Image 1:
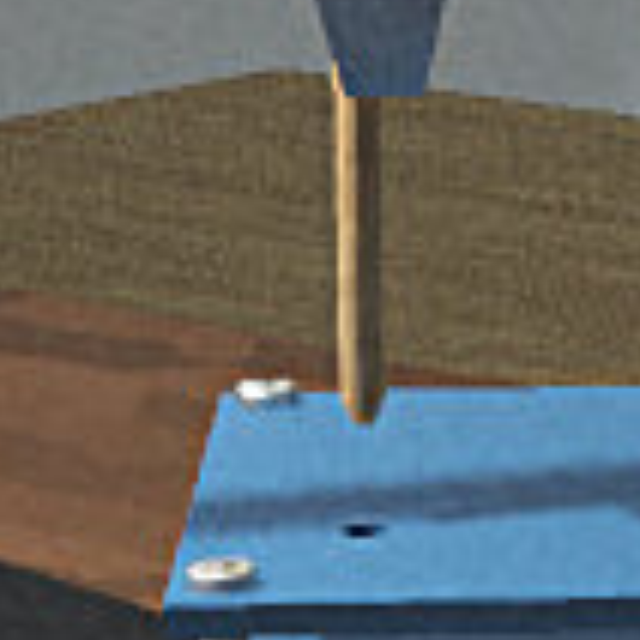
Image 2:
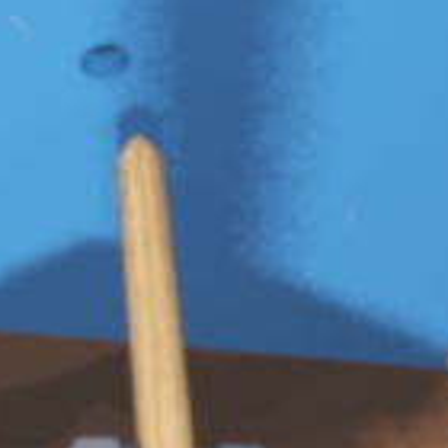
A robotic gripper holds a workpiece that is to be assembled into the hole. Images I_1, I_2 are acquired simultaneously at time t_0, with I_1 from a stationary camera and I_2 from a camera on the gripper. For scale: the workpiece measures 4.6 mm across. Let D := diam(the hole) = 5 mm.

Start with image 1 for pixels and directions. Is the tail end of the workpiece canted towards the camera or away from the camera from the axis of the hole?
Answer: away
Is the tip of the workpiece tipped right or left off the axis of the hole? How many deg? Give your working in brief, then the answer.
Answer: Tip at (364, 424)
30 mm back along its center line: (357, 138)
If it were straight, that would be at (356, 139)
The difference has a component of 0.7 px right
At about 9.79 px/mm, that's 0.7 / 9.79 = 0.1 mm
Its tail end leans asin(0.1 / 30) = 0° that way
Answer: 0 degrees
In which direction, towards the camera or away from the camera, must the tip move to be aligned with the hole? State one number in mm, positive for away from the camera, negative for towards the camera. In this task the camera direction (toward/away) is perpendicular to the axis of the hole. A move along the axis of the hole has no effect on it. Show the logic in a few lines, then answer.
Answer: Image 1: tip at (364, 424), hole at (365, 530)
Image 2: tip at (137, 143), hole at (104, 62)
Let g be the gap along the axis, d the offset away from image 1's camera, and s the offset to the right in image 1
s ≈ 0.2 mm
In image 1 it looks 11.0 mm out along the axis: 0.97 g + 0.26 d = 11.0
In image 2 it looks 2.9 mm across the axis (right is positive): 0.98 d - 0.2 s = 2.9
Solving: g = 10.5 mm, d = 3.0 mm
Answer: -3.0
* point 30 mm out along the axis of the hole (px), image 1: (357, 247)
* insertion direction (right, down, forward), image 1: [0.00, 0.97, 0.23]
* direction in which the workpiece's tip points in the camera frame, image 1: [0.01, 0.98, 0.20]
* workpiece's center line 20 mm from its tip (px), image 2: (152, 306)
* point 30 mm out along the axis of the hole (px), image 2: (112, 297)
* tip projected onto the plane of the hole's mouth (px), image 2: (133, 65)
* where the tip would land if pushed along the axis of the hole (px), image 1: (366, 522)
